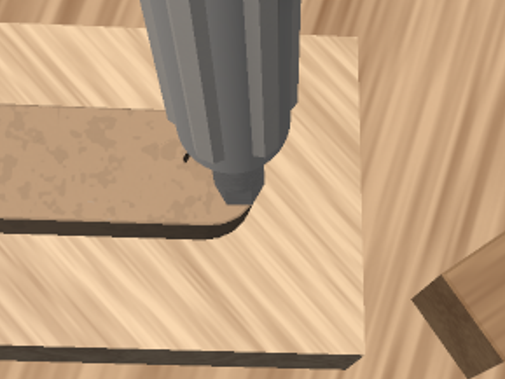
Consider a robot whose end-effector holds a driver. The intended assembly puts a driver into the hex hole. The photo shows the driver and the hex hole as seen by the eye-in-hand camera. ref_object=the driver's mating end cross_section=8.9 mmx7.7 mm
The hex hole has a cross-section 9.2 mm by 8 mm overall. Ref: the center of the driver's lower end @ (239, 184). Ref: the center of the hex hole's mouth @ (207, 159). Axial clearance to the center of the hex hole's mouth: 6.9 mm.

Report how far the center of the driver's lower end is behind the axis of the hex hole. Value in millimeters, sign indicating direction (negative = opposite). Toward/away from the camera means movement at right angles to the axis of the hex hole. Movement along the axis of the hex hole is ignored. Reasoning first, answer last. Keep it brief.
Tip at (239, 184), hex hole at (207, 159)
Gap along the axis ≈ 6.9 mm
Pushed straight in, it lands at (235, 194)
Its miss has a component of 23.7 px toward the viewer
Scale that way ≈ 5.25 px/mm
Offset = 23.7 / 5.25 = 4.5 mm
So: -4.5
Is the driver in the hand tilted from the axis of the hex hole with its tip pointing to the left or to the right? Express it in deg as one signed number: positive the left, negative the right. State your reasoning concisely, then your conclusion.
Tip at (239, 184)
50 mm back along its center line: (229, 87)
If it were straight, that would be at (275, 94)
The difference has a component of 45.5 px to the left
At about 6.95 px/mm, that's 45.5 / 6.95 = 6.5 mm
Its rear end leans asin(6.5 / 50) = 7° that way, so its tip points to the right
So: -7
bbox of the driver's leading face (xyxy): [219, 166, 260, 203]
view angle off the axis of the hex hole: 17 deg
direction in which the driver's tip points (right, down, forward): [0.06, 0.34, 0.94]
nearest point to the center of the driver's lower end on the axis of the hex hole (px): (210, 149)
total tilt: 8 deg
